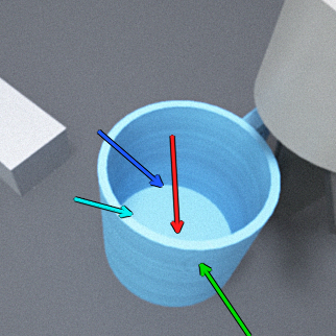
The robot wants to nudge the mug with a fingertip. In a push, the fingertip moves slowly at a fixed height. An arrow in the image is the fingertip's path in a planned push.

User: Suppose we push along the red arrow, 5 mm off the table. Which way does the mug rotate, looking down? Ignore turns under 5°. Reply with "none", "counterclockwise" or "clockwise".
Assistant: none

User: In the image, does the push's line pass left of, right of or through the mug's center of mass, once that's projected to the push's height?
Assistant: Through it

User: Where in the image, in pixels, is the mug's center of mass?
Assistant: (183, 207)

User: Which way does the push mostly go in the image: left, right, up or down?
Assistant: down

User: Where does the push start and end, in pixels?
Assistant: From (172, 136) to (177, 230)
